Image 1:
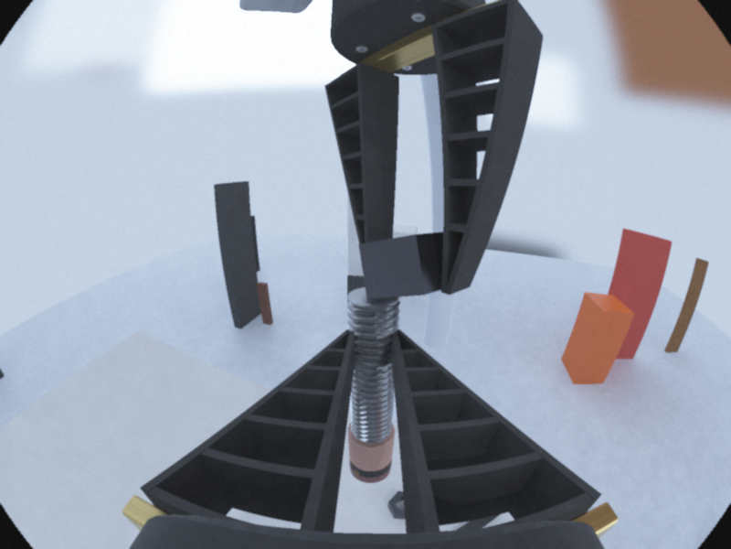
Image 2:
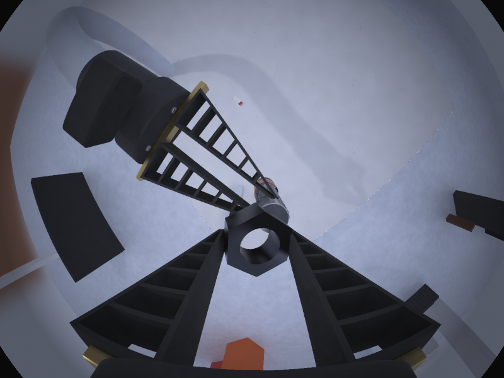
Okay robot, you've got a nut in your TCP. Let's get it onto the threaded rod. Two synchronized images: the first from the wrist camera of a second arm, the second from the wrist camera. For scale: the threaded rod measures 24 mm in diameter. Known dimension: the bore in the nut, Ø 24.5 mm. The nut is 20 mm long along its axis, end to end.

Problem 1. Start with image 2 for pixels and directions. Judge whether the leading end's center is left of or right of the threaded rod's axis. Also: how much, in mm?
15.4 mm left

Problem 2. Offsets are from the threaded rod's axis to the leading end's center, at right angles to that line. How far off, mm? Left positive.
15.4 mm

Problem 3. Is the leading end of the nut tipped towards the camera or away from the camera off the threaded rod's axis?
Towards

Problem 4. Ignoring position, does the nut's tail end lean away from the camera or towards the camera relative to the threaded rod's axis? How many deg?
2° away

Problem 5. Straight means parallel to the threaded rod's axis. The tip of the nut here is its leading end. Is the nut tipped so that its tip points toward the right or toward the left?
Its tip points toward the left.

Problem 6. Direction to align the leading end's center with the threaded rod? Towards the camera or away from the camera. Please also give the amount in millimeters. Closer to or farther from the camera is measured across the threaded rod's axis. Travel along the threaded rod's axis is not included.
7.3 mm towards

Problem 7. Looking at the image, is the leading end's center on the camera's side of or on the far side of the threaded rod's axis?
Far side
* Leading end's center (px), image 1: (412, 287)
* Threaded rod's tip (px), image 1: (373, 294)
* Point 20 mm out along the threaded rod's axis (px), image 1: (374, 249)
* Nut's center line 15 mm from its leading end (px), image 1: (407, 252)
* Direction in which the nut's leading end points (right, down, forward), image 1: [0.15, 0.99, 0.06]
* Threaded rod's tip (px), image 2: (273, 218)
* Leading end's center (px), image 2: (252, 233)
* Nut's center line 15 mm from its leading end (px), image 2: (258, 243)
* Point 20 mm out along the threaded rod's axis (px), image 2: (276, 230)
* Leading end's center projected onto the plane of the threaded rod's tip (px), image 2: (252, 230)
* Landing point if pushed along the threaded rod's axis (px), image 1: (411, 299)
